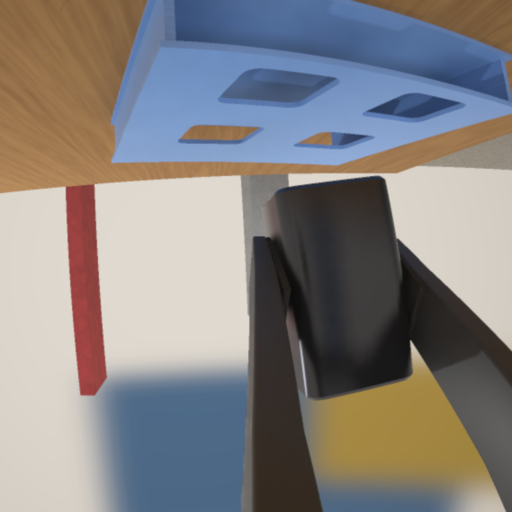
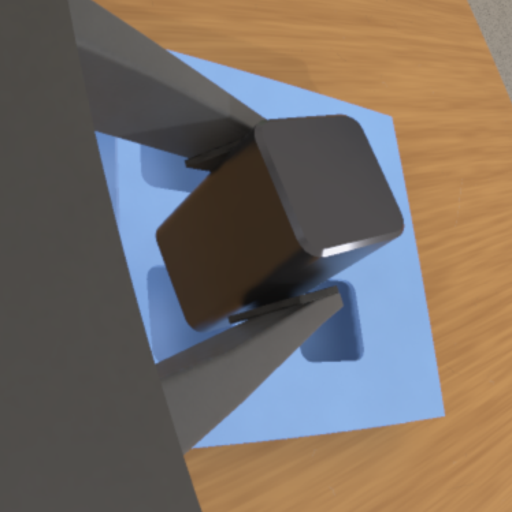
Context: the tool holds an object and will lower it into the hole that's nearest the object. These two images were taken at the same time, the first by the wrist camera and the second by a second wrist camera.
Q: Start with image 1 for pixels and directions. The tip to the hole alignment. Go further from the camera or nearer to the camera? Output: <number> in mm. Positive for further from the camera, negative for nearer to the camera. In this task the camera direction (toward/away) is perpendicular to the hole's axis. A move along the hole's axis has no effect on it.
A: 8.7
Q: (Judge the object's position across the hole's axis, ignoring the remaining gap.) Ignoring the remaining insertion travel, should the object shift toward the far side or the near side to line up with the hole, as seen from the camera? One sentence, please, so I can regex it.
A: It should shift toward the far side.
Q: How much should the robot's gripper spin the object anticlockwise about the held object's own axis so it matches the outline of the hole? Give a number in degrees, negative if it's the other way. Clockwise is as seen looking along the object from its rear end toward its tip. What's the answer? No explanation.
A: -14.7
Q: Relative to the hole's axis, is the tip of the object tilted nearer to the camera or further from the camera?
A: Further
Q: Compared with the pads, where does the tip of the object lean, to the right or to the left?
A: Left
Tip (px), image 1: (319, 191)
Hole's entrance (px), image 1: (276, 90)
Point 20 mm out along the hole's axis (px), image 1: (282, 147)
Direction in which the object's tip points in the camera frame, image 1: [-0.16, -0.99, 0.02]
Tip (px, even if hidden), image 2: (218, 269)
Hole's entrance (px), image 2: (193, 315)
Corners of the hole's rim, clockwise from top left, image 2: (145, 263), (230, 270), (240, 364), (153, 365)
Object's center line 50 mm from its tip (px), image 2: (315, 193)
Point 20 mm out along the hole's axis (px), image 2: (225, 301)
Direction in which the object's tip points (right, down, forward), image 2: [-0.56, 0.40, 0.73]
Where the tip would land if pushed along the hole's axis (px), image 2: (159, 298)
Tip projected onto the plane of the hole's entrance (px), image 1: (308, 79)
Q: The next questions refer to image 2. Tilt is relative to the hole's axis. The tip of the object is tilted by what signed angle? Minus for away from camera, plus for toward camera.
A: -2.9°
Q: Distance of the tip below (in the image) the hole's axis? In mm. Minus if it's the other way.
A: -9.8
